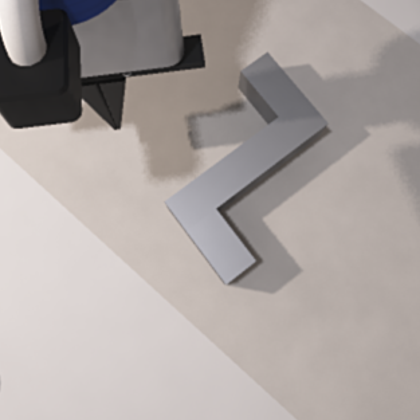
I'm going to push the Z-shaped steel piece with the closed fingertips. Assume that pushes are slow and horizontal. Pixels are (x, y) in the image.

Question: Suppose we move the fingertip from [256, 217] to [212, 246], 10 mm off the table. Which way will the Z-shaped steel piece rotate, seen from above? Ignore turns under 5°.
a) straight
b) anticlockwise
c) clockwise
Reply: c
